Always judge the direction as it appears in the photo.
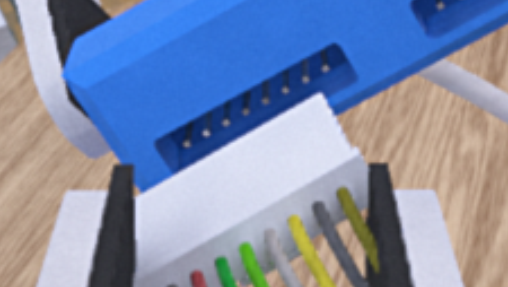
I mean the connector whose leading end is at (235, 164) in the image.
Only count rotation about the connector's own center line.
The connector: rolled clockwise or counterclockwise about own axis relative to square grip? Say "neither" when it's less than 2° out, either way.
Counterclockwise
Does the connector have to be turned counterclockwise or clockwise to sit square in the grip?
Clockwise
